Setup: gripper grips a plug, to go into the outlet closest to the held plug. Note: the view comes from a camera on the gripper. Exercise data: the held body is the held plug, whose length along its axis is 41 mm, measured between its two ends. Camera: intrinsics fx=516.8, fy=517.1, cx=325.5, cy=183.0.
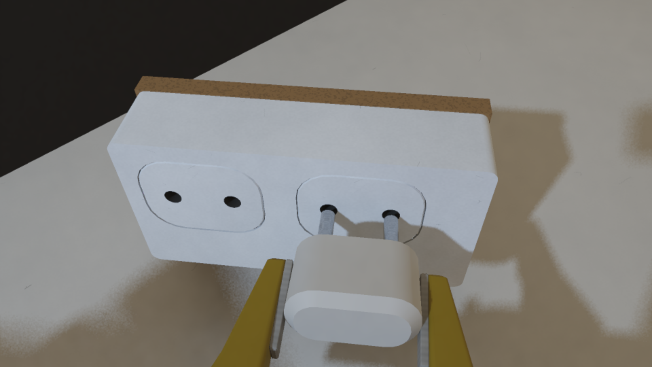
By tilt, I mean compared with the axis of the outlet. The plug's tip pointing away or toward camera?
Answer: away
